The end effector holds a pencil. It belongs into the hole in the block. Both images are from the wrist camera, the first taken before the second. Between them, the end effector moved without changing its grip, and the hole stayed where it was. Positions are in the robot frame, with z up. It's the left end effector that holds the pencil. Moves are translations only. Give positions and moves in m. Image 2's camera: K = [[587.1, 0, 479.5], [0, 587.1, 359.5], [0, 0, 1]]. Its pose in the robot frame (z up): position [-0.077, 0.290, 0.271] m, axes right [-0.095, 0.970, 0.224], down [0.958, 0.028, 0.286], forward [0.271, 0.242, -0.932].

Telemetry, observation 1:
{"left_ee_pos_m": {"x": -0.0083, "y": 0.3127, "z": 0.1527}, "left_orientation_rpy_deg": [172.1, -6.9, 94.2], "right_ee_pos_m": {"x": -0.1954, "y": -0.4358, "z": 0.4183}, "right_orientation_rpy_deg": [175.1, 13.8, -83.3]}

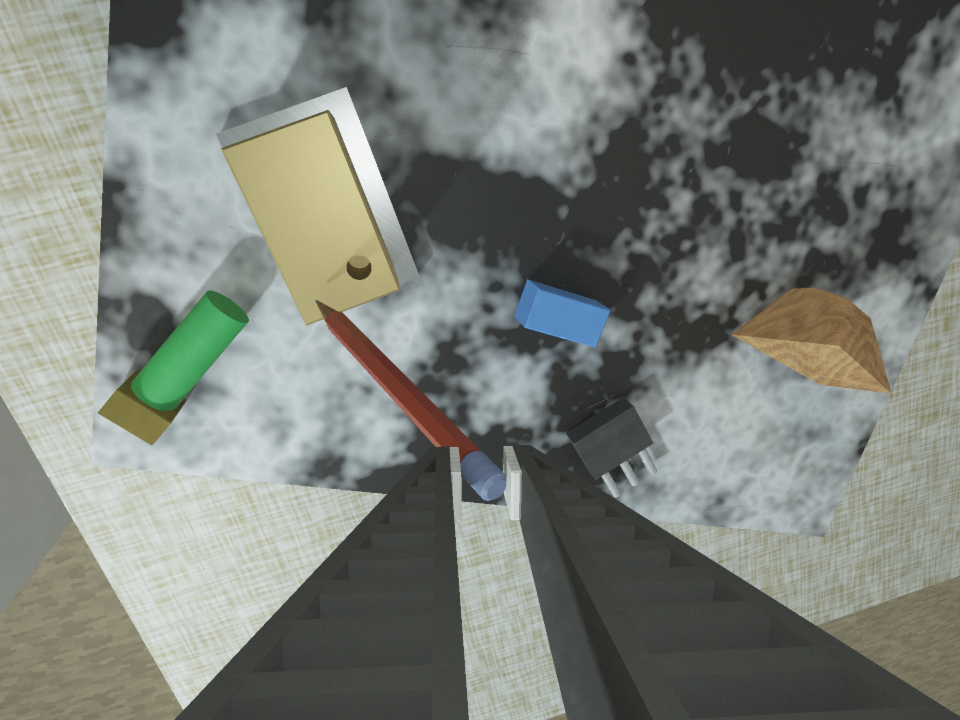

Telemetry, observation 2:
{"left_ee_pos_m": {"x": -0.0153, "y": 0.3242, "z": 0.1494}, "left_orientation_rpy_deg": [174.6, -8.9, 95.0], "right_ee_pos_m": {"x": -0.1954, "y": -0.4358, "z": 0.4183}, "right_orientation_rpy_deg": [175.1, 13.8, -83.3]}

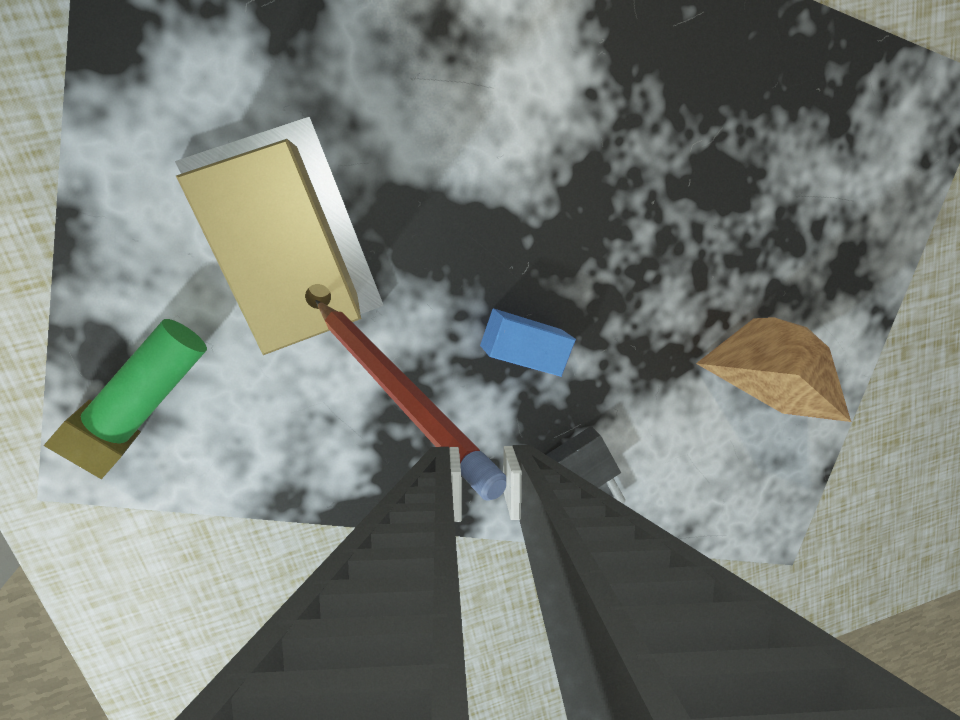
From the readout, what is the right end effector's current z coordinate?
0.4183 m
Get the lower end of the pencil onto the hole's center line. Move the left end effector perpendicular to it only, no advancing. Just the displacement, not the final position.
{"x": -0.0015, "y": 0.0006, "z": 0.0000}
